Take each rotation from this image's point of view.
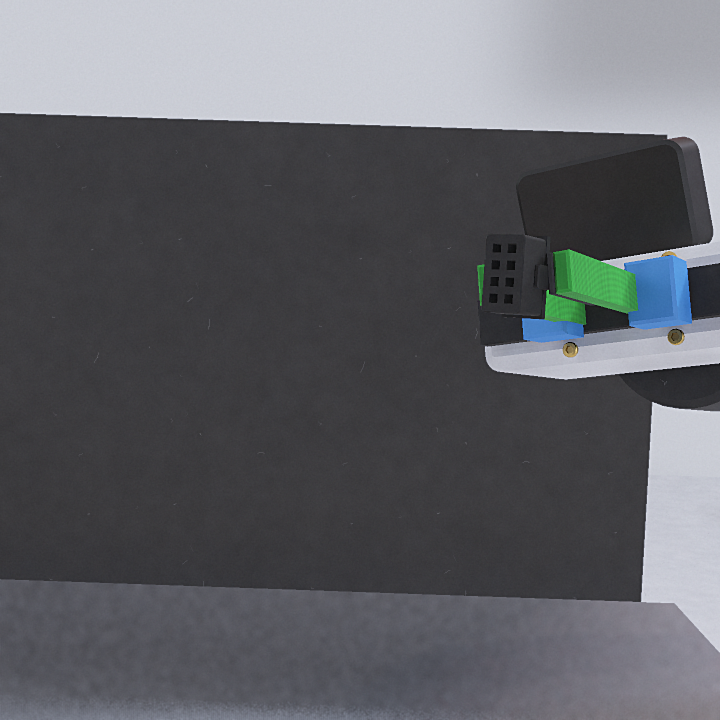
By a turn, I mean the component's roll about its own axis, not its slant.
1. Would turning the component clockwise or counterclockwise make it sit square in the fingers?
Counterclockwise

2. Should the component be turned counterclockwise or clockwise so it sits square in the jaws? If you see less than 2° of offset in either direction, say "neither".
Counterclockwise
